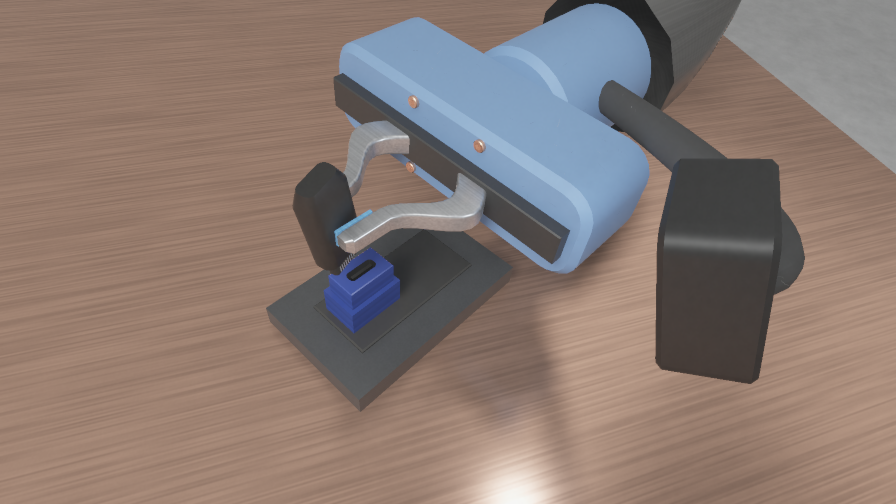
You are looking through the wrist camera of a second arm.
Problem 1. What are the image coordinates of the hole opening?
[361, 269]

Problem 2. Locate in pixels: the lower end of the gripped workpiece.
[343, 261]

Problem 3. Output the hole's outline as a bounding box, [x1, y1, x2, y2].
[344, 257, 377, 282]

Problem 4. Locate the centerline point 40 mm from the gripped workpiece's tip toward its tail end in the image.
[321, 194]

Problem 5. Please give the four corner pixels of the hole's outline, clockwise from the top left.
[344, 275], [369, 257], [377, 264], [352, 282]

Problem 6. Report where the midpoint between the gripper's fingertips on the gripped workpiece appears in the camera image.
[323, 227]

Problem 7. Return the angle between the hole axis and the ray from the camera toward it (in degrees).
39.2 deg

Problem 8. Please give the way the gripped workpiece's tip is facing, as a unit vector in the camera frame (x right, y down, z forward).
[-0.01, 0.53, 0.85]

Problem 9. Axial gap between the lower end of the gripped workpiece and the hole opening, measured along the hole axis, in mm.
12.9 mm

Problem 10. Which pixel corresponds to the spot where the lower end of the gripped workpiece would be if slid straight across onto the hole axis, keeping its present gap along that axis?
[359, 248]

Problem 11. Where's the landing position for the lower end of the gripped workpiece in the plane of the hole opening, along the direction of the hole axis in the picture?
[345, 282]

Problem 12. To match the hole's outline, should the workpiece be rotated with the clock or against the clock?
with

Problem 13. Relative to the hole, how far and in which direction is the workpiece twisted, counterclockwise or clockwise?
It's twisted 12.9° counterclockwise.

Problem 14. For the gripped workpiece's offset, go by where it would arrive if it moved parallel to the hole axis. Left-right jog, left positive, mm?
-6.6 mm

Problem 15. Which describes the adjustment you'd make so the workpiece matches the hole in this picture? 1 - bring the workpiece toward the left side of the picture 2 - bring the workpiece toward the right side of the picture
2

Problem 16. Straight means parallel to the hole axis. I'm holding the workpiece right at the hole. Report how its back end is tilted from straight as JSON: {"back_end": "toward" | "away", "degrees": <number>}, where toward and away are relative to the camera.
{"back_end": "toward", "degrees": 7.5}

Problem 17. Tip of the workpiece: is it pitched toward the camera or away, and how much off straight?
Away, 7.5°

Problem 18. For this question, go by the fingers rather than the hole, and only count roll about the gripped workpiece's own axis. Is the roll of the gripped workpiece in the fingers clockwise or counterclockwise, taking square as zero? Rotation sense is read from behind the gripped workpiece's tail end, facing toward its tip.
counterclockwise

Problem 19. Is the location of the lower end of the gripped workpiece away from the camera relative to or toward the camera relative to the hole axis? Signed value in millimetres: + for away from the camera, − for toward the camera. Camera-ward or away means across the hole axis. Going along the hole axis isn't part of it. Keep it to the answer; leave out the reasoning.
-5.7

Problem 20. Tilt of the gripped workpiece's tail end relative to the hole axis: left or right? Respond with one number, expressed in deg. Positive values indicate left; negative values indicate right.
6.2
